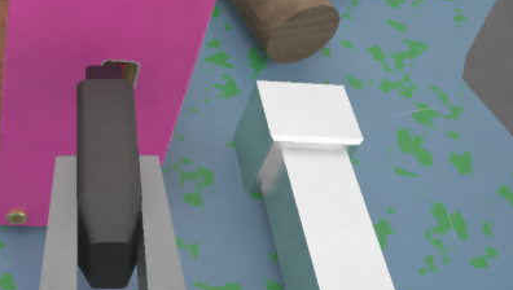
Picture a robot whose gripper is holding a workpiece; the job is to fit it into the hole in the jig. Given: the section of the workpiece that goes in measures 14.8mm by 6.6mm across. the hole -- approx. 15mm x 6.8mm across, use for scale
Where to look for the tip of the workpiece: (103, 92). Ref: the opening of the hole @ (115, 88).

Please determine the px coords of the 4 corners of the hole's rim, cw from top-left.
(103, 60), (139, 62), (126, 114), (93, 112)
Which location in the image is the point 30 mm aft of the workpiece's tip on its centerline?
(108, 227)
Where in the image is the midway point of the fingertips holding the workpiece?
(106, 178)
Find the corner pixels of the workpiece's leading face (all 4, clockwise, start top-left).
(85, 64), (122, 64), (119, 119), (85, 119)
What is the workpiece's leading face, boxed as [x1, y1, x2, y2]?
[85, 64, 122, 119]
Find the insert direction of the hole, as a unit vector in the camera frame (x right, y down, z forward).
[-0.02, -0.72, 0.69]
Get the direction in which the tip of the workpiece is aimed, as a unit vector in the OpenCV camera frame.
[0.01, -0.69, 0.72]
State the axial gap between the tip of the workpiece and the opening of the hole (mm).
5.6 mm
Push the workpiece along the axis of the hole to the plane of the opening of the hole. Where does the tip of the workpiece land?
(101, 71)
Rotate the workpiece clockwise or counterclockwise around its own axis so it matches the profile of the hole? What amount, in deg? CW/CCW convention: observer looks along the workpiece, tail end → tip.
Clockwise, 7 degrees
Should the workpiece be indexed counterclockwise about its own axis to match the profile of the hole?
No
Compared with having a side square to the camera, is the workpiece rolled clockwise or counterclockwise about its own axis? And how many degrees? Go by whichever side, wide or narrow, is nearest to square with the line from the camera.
Clockwise, 2 degrees
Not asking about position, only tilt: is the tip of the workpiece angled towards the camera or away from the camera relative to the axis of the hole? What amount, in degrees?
Away, 2 degrees
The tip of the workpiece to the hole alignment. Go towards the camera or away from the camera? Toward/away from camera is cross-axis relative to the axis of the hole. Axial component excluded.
Away
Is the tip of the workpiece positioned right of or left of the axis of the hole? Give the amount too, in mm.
Left, 2.4 mm
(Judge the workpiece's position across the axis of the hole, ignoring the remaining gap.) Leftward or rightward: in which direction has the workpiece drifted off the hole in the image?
Leftward
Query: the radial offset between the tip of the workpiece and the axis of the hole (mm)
5.7 mm
